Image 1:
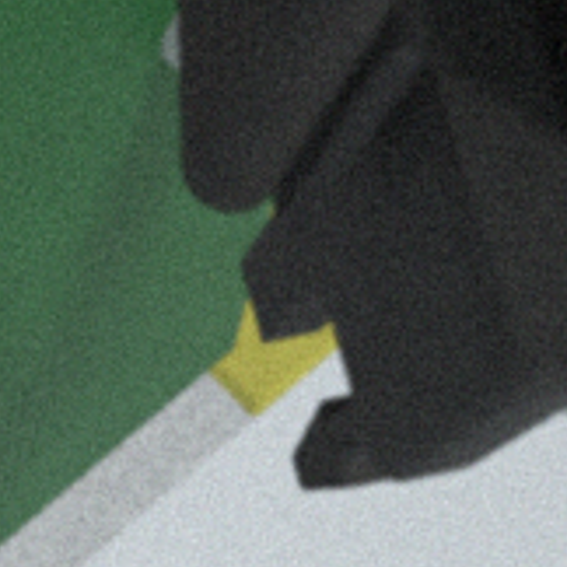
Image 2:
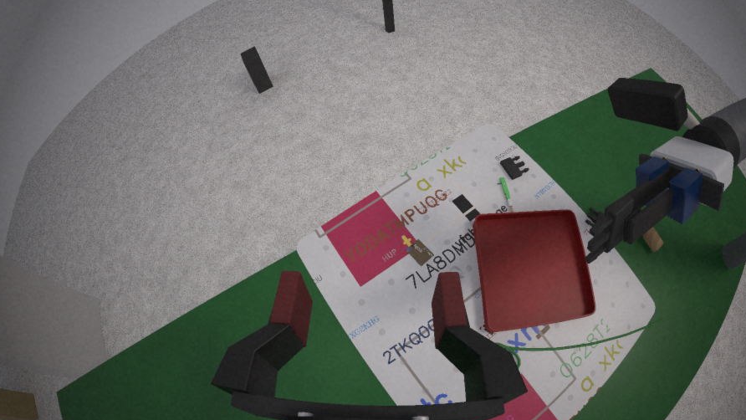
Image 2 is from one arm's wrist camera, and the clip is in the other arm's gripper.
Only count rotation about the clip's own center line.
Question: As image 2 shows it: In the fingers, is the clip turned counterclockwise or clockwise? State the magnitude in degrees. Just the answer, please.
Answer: Clockwise, 14.3°
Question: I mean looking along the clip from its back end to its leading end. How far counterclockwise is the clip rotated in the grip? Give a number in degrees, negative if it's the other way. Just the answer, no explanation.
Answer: 14.3
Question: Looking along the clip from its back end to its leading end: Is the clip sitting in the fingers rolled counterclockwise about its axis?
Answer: Yes
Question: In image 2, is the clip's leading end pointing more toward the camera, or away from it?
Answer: Toward
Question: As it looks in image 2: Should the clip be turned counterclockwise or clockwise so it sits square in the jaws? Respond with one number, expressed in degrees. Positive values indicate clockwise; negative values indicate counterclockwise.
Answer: -14.3
